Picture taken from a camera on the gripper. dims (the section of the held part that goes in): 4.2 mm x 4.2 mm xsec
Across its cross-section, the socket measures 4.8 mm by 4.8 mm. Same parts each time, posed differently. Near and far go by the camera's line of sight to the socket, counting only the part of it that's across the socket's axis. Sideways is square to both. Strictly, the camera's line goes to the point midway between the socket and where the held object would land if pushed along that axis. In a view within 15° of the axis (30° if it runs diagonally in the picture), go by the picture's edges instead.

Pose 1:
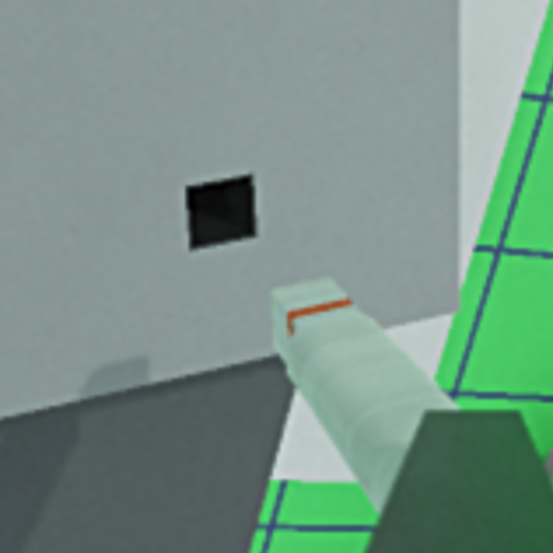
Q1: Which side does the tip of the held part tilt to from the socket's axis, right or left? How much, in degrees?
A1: 0 deg

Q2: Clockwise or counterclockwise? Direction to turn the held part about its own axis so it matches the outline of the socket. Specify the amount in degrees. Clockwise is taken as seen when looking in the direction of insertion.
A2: 0 deg
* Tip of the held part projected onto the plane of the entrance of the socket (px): [221, 212]
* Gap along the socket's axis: 15 mm

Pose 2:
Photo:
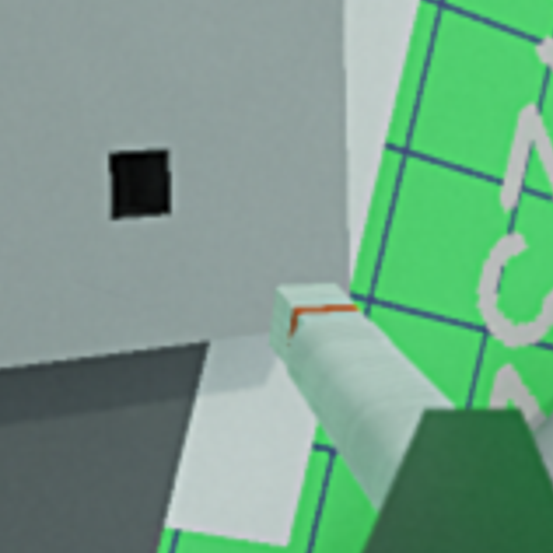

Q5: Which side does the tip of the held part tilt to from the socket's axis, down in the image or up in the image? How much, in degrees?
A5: Up, 21 deg

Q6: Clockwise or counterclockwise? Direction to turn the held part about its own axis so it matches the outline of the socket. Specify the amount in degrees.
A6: 0 deg
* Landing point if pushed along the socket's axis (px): [118, 266]
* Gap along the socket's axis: 25 mm

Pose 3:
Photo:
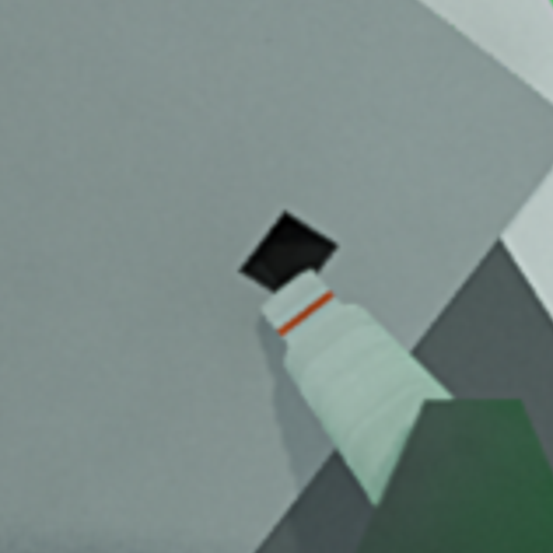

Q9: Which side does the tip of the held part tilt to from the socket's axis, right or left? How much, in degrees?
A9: 0 deg

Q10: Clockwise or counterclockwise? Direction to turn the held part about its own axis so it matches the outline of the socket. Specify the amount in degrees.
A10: Counterclockwise, 18 deg
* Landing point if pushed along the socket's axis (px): [279, 282]
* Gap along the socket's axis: 3 mm
